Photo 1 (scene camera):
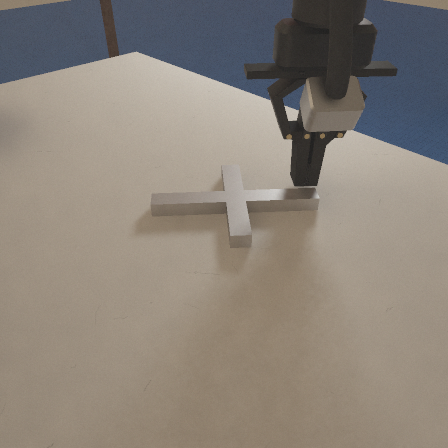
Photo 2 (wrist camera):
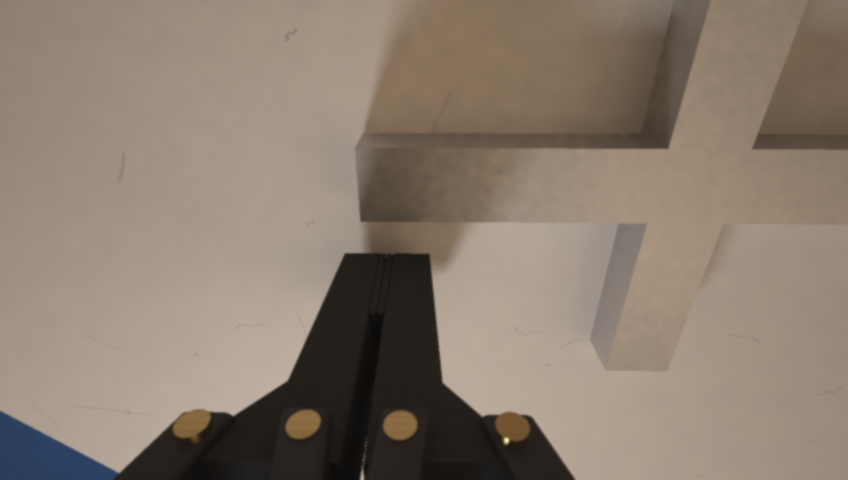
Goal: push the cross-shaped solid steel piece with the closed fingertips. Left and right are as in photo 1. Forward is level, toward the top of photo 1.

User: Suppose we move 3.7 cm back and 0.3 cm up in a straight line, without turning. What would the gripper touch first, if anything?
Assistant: The cross-shaped solid steel piece
